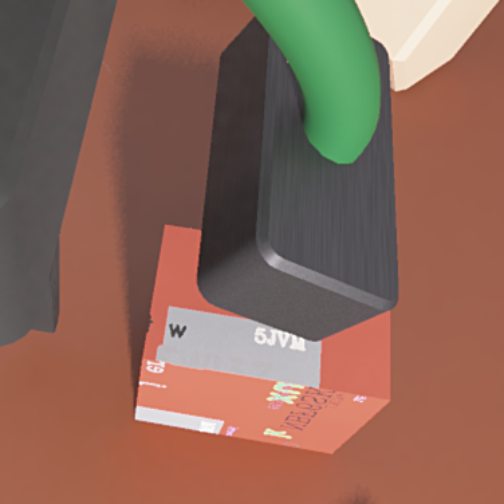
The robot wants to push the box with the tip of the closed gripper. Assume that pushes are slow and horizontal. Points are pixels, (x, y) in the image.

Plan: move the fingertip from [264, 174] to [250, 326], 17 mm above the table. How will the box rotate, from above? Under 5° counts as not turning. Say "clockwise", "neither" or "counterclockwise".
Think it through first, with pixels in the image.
In the image, it goes mostly down.
The center of mass is at [253, 345]. Projected to the push's height, it's at [247, 357].
The push's line passes through the center of mass.
Pushing down, through the center of mass, slides it with almost no turn.
Answer: neither
